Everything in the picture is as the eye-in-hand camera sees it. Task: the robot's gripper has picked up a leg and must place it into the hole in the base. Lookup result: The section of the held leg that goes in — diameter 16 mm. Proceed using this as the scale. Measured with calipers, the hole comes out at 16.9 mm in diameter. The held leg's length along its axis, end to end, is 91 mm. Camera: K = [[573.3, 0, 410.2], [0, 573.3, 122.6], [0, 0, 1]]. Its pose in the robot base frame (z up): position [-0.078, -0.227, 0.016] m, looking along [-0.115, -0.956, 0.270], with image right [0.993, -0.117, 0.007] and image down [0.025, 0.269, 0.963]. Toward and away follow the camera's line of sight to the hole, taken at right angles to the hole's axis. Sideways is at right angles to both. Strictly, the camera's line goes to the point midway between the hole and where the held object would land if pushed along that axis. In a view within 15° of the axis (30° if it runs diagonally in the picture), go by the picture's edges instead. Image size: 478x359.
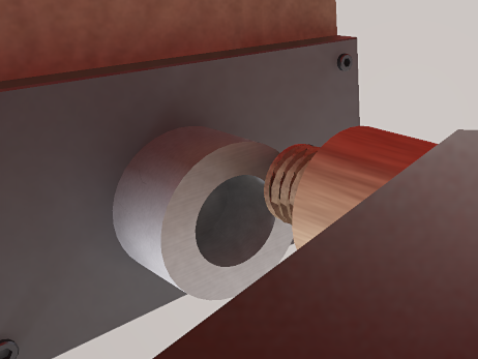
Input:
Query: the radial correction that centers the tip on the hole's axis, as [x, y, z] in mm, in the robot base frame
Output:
[-7.0, 11.2, 3.4]
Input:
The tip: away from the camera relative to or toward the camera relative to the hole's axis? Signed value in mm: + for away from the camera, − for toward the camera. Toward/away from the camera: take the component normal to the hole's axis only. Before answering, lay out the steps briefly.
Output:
Tip at [295, 181], hole at [238, 220]
Gap along the axis ≈ 0.2 mm
Pushed straight in, it lands at [294, 181]
Its miss has a component of 35.8 px away from the camera
Scale that way ≈ 4.06 px/mm
Offset = 35.8 / 4.06 = 8.8 mm
Final answer: 8.8
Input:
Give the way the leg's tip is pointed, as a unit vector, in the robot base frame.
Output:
[-0.85, -0.53, 0.00]
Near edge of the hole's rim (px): [200, 208]
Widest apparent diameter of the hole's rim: 98 px
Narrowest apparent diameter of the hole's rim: 73 px
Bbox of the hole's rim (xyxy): [195, 175, 276, 266]
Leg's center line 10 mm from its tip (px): [330, 194]
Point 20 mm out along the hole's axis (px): [313, 254]
